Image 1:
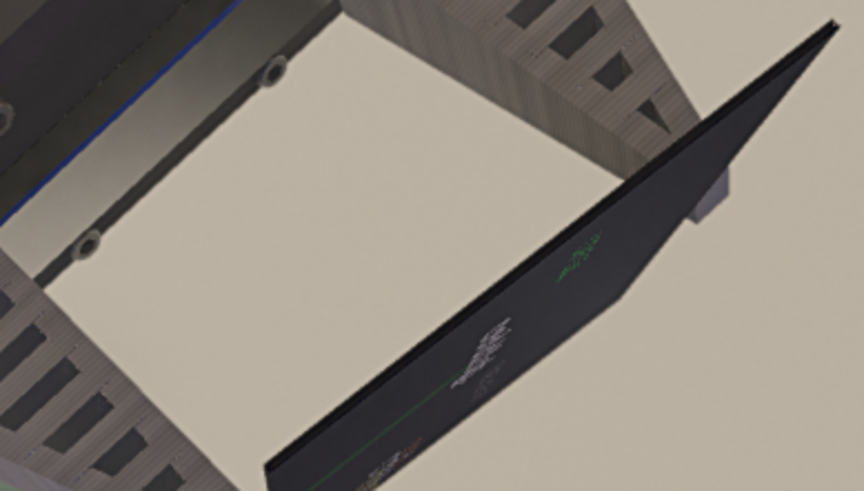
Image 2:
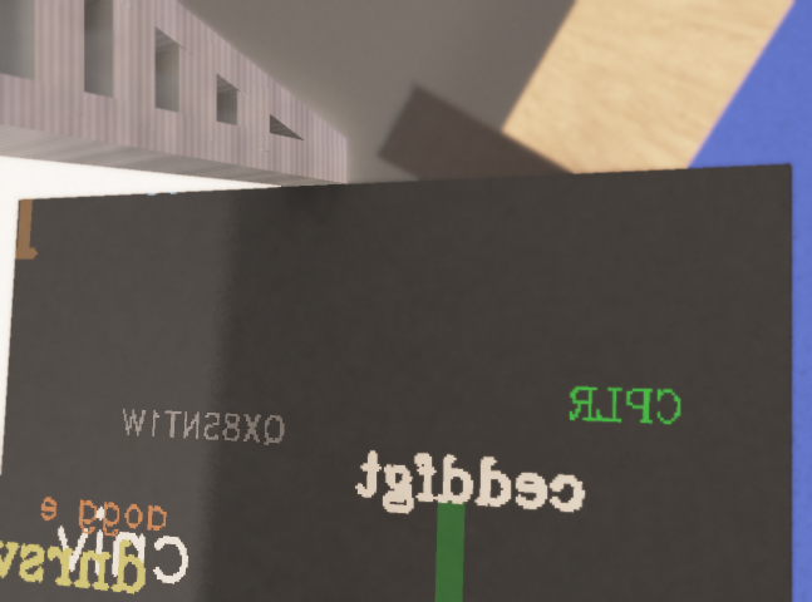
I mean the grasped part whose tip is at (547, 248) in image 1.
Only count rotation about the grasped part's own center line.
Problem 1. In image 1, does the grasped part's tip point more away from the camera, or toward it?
toward

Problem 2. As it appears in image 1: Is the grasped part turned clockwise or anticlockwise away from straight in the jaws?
clockwise
